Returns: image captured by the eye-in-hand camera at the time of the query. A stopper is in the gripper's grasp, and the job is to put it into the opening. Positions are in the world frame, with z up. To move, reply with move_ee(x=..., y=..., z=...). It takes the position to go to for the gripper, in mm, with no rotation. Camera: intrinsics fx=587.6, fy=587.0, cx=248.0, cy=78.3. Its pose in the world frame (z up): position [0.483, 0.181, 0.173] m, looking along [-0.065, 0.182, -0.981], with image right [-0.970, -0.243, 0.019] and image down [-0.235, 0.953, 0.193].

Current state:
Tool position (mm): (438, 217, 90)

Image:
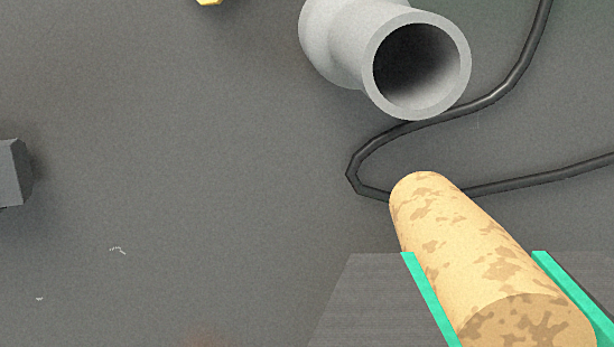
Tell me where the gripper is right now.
(438, 217, 90)
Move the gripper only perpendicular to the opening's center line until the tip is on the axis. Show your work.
Now at (438, 217, 90)
Move by (7, -25, 0)
x: 438 + 7 = 445
y: 217 - 25 = 192
z: 90 + 0 = 90
Final answer: move_ee(x=445, y=192, z=90)
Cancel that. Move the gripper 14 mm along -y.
move_ee(x=438, y=203, z=90)
